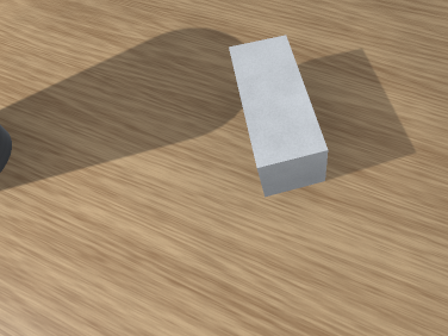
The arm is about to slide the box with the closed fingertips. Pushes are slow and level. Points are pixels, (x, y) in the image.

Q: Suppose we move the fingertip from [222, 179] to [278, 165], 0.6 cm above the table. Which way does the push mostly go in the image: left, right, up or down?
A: right

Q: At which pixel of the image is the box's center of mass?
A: [275, 112]

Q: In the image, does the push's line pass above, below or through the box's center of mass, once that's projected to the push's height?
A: Below it

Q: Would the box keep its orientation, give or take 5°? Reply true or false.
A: false
